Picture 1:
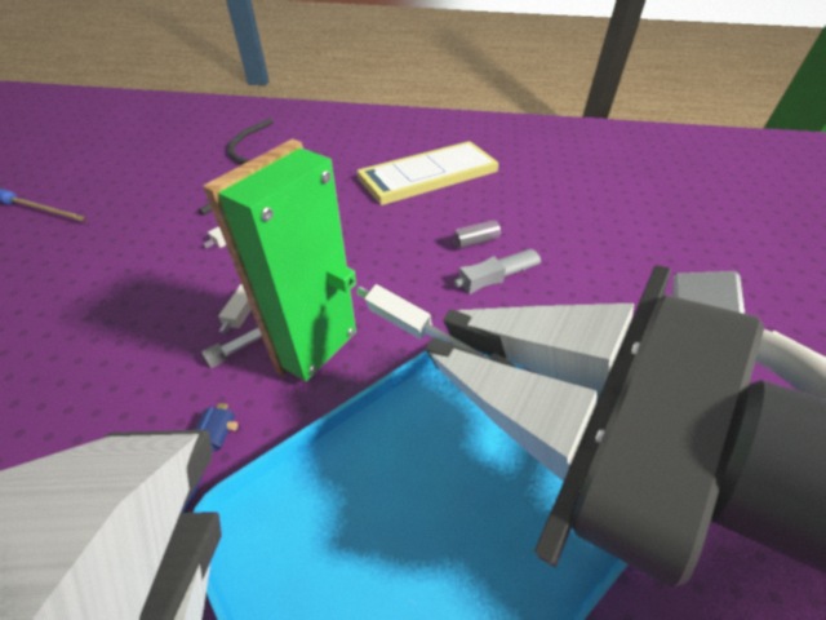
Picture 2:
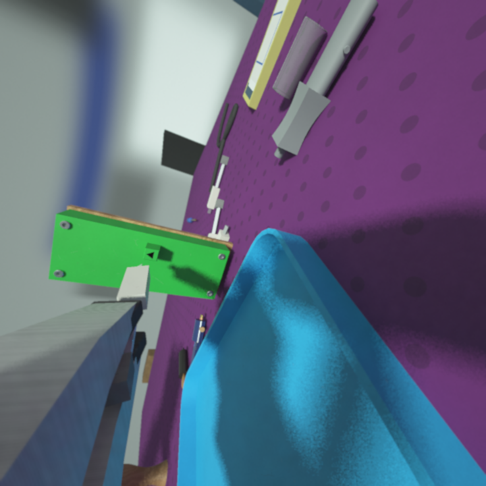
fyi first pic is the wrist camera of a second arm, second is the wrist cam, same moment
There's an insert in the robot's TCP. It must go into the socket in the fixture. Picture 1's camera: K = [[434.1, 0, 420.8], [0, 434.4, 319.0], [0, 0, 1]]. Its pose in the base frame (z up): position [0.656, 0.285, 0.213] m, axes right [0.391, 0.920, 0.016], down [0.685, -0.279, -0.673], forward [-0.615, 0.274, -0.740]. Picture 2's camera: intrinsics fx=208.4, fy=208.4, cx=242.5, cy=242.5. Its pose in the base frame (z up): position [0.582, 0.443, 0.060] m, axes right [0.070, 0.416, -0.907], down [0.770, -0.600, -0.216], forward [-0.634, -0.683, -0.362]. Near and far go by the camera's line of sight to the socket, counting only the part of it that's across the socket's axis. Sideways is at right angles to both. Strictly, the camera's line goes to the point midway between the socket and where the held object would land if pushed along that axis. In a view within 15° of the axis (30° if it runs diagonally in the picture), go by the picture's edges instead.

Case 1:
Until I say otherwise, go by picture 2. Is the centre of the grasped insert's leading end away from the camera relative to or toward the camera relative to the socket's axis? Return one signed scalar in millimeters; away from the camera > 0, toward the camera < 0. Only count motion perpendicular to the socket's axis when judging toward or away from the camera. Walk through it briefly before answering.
Picture 2: tip at [140, 266], socket at [151, 255]
Picture 1: tip at [359, 289], socket at [350, 282]
Let g be the gap along the axis, d the offset away from picture 2's camera, and s the offset to the right in picture 2
s ≈ -3.7 mm
In picture 2 it looks 8.5 mm out along the axis: 0.37 g + 0.93 d + 0.03 s = 8.5
In picture 1 it looks 5.1 mm out along the axis: 0.85 g - 0.36 d + 0.38 s = 5.1
Solving: g = 9.9 mm, d = 5.3 mm
Answer: 5.3

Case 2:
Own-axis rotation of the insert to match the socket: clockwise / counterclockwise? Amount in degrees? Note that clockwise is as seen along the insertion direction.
Can't tell exactly from this view: probably between 49° clockwise and 10° clockwise. A closer look or another angle would help.

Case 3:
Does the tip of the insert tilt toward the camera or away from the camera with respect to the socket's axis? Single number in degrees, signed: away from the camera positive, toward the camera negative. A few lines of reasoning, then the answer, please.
If it were straight, the insert would be seen about 25° from end-on
It's seen about 26° from end-on
Its rear end leans 26 - 25 = 1° away from the camera, so its tip points toward the camera
Answer: -1

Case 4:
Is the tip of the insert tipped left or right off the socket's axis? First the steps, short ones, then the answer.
Tip at [140, 266]
50 mm back along its center line: [128, 319]
If it were straight, that would be at [121, 317]
The difference has a component of 8.2 px right
At about 2.71 px/mm, that's 8.2 / 2.71 = 3.0 mm
Its rear end leans asin(3.0 / 50) = 3° that way, so its tip points left
Answer: Left

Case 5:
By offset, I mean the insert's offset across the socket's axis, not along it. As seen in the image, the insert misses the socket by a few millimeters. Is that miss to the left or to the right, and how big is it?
To the left, 3.7 mm

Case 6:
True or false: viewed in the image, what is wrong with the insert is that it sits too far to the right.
False
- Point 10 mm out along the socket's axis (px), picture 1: [366, 290]
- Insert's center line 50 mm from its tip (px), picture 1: [446, 339]
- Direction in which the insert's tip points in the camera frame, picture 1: [-0.82, -0.47, 0.33]
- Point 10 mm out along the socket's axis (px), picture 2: [149, 260]
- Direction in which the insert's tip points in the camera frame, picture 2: [-0.34, -0.34, 0.88]
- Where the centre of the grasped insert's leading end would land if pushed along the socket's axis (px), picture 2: [142, 260]
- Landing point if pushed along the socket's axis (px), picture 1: [343, 281]

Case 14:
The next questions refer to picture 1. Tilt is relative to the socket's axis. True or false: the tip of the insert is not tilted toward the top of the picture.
False

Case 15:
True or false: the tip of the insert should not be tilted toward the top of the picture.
True
